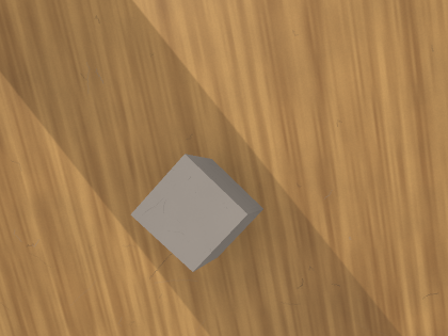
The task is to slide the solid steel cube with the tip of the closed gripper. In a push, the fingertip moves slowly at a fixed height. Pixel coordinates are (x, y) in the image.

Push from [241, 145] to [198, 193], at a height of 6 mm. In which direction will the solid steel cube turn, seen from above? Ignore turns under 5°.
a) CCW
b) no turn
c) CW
a
